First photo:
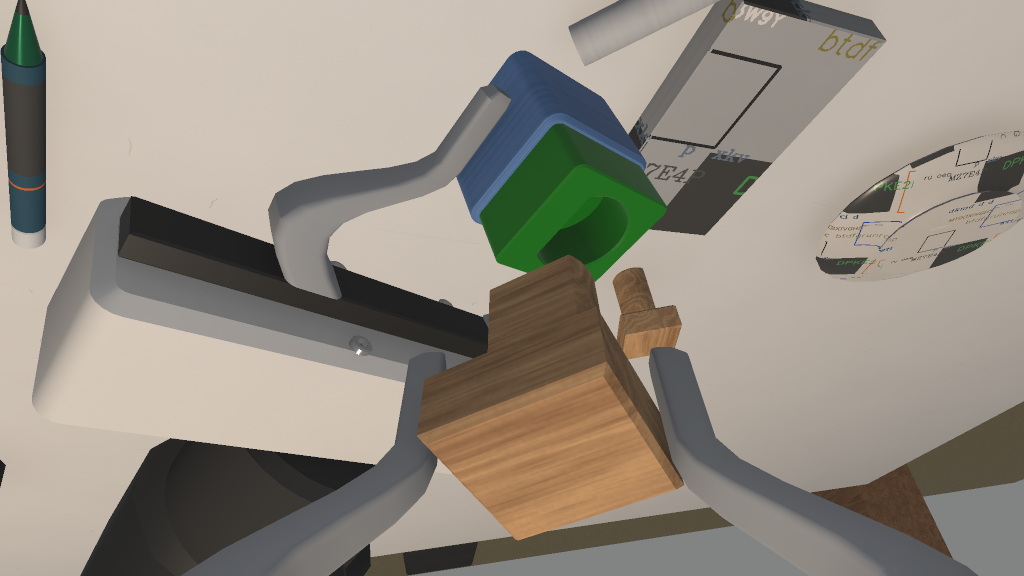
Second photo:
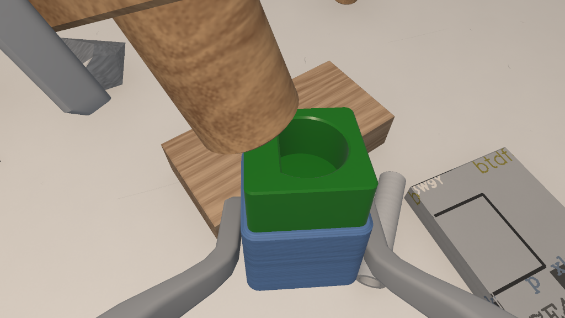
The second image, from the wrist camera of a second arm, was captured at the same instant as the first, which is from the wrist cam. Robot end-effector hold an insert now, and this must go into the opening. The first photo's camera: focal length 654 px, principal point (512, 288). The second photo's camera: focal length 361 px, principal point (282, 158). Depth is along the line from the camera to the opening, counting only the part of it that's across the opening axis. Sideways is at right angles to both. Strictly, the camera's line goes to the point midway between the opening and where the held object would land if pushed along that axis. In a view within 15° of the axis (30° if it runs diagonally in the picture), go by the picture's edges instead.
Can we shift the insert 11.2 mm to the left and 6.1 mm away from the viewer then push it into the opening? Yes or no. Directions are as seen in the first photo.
No. That move goes the wrong way. Swing the insert's rear end 10° to the right and 18° away from the viewer, pivoting on its tip. Twist it 25° anticlockwise, as seen from its rear end. Move the insert 11.2 mm to the right and 6.1 mm away from the viewer. Then push it straight in.
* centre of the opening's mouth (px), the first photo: (583, 235)
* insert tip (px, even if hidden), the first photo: (542, 291)
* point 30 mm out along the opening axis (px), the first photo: (648, 359)
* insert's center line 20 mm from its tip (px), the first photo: (548, 370)
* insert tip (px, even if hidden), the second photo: (250, 118)
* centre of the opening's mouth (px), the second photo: (304, 144)
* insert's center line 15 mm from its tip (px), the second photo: (208, 43)
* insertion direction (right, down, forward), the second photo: [-0.01, 0.71, 0.70]
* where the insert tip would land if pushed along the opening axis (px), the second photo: (253, 168)
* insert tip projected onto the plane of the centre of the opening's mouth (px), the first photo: (521, 242)
